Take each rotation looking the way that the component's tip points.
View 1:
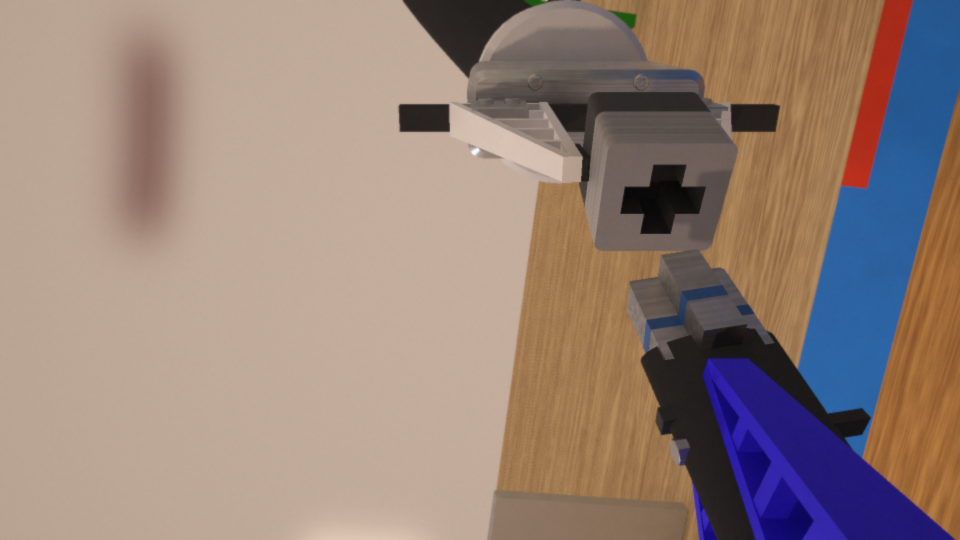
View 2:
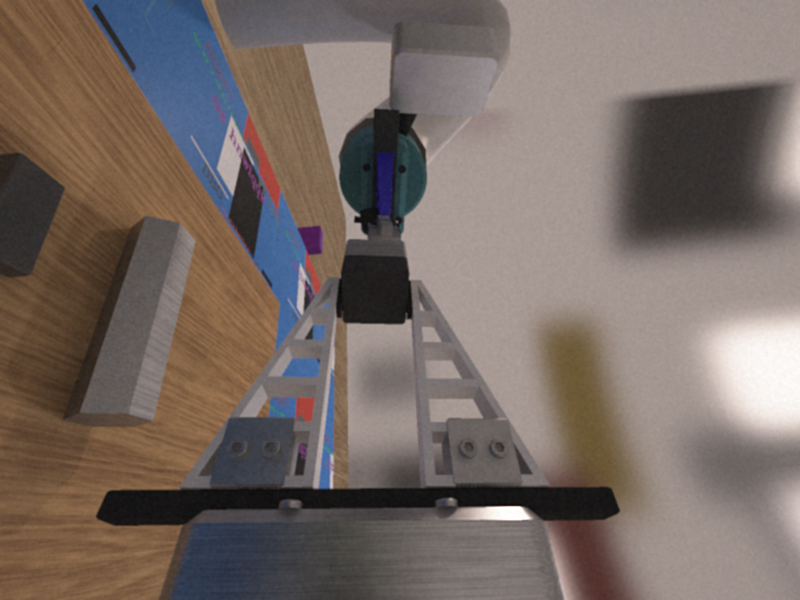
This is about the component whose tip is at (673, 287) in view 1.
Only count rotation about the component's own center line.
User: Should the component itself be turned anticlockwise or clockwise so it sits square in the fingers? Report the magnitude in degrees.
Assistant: Clockwise, 6°
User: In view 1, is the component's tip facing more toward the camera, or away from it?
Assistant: Away
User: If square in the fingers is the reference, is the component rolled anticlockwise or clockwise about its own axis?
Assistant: Anticlockwise
